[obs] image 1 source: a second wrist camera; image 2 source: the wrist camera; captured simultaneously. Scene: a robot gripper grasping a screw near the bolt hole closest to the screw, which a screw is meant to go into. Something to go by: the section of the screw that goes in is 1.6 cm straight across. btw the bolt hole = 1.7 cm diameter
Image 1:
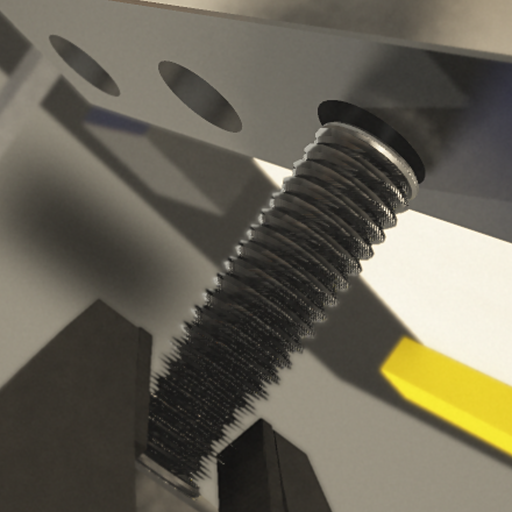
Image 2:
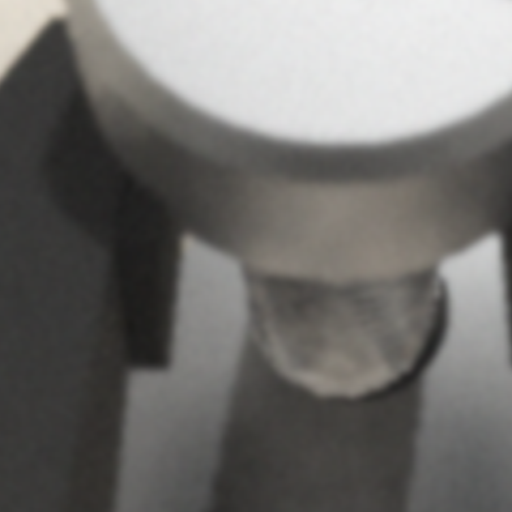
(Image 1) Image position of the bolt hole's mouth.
x=370, y=144
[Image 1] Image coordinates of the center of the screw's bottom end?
x=371, y=158
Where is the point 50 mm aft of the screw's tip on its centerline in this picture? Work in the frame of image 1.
x=148, y=466
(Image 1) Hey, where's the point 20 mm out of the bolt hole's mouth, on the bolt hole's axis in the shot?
x=281, y=266
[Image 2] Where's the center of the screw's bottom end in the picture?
x=340, y=309
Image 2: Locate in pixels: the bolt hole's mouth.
x=352, y=307
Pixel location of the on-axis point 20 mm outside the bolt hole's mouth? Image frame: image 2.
x=354, y=222
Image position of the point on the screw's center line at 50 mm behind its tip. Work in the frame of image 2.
x=341, y=38
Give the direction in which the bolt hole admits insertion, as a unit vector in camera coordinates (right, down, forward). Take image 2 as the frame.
[0.00, 0.44, 0.90]
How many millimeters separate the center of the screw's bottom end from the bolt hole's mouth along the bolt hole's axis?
1.6 mm
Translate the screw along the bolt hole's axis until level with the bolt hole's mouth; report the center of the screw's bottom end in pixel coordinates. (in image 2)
x=340, y=315
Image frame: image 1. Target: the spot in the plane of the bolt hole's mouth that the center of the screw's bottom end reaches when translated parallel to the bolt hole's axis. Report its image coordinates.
x=378, y=148
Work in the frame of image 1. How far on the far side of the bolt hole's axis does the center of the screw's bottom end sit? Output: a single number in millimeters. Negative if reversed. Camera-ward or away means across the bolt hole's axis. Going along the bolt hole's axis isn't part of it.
-0.3
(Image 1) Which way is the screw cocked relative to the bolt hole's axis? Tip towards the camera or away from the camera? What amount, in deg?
0.0 degrees
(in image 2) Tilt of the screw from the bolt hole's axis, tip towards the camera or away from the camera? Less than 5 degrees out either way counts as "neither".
neither
